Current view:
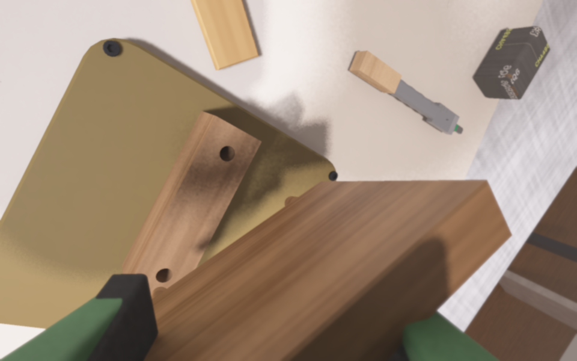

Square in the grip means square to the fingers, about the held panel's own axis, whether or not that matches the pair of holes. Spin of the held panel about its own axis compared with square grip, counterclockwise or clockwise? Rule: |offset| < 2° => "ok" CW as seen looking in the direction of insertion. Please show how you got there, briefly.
Across its leading end, its midline runs from x=152, y=299 to x=295, y=199
Square in the fingers, that would run from x=137, y=253 to x=306, y=239
So it's rolled about 31° counterclockwise
Final answer: Counterclockwise

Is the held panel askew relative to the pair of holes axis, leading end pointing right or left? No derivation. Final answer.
Right

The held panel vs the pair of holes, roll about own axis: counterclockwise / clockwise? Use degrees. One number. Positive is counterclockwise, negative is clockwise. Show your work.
Across its leading end, its midline runs from x=152, y=299 to x=295, y=199
Matched to the pair of holes, that would run from x=194, y=327 to x=263, y=169
So it's rolled about 34° clockwise
Final answer: -34

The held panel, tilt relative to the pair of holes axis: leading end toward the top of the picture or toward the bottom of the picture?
Down

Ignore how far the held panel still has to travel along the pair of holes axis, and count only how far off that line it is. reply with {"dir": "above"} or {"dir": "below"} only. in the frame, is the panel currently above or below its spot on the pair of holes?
{"dir": "below"}

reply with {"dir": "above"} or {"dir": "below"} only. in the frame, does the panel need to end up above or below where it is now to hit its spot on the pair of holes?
{"dir": "above"}

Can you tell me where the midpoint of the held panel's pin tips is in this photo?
x=229, y=245

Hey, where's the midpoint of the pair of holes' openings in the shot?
x=195, y=214

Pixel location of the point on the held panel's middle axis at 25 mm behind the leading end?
x=251, y=265

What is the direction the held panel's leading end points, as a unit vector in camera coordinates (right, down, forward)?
[-0.36, 0.01, 0.93]

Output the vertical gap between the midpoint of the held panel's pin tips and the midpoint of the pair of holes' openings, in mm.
17.3

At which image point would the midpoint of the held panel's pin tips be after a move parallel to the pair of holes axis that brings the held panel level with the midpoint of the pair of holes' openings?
x=213, y=223
